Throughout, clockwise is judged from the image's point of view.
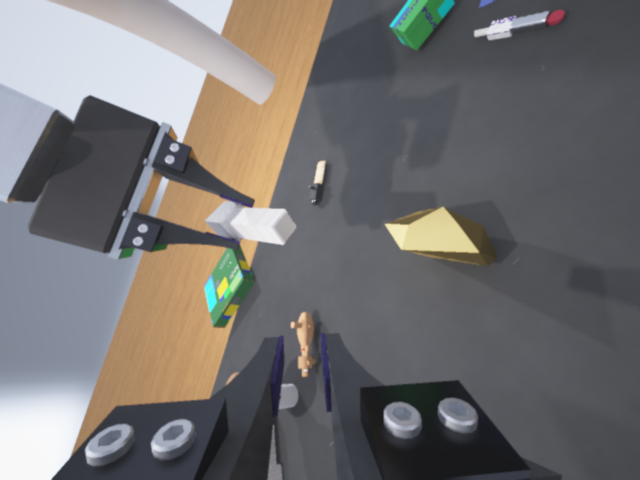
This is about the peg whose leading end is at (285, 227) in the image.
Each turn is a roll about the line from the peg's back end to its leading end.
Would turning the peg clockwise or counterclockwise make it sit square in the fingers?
Counterclockwise
